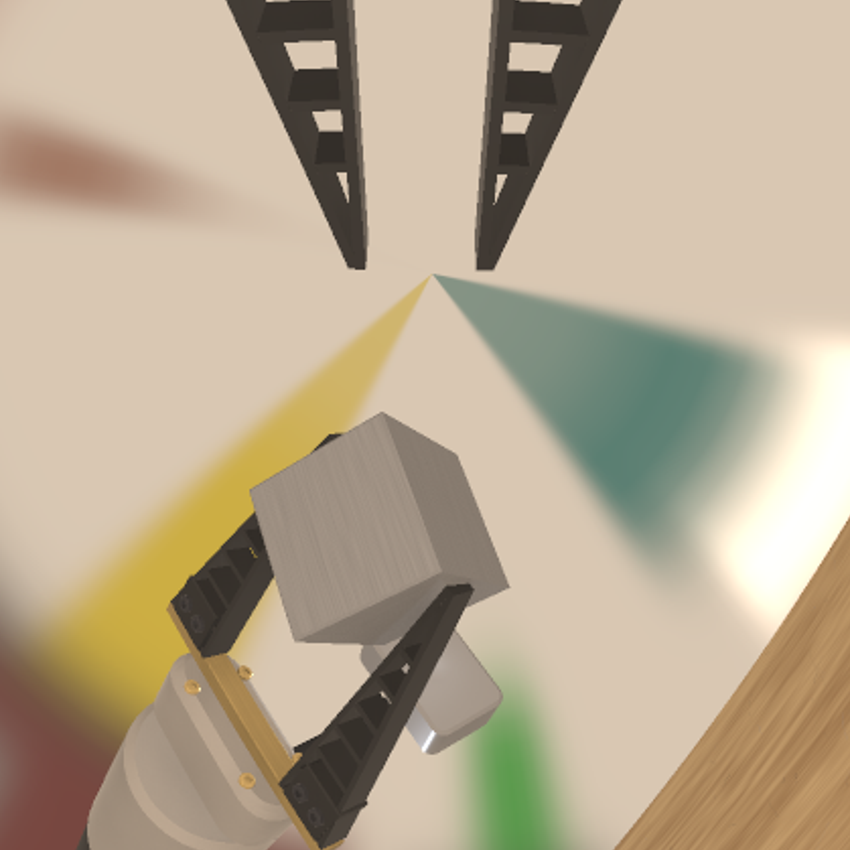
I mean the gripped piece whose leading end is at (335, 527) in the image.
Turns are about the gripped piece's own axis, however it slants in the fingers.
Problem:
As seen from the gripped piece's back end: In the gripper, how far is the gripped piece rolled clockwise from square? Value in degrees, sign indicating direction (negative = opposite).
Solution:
-17
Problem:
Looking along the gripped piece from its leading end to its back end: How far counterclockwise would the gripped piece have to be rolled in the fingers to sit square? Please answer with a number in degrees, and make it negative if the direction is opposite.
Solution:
+17
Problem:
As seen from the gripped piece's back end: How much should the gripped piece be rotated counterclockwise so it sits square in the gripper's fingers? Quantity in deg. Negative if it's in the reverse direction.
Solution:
-17
